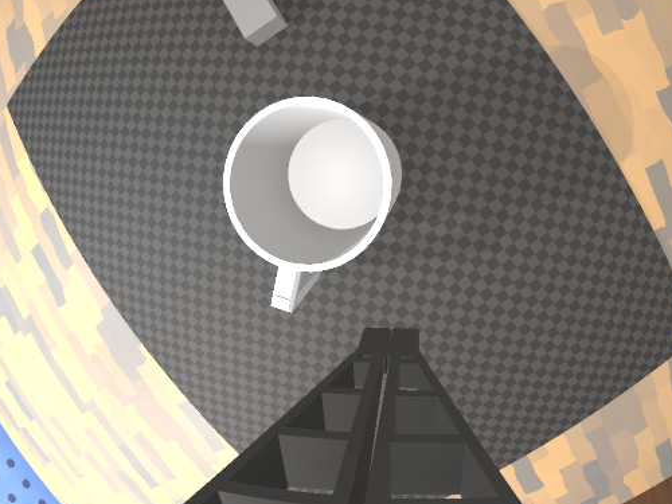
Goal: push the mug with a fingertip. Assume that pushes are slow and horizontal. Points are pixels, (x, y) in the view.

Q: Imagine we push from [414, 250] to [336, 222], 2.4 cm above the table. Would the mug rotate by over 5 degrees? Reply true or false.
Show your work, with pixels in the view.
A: In the view, it goes mostly left.
The center of mass is at [326, 188]. Projected to the push's height, it's at [332, 185].
The push's line passes below the center of mass.
Pushing left, below the center of mass, turns it clockwise.
Answer: true
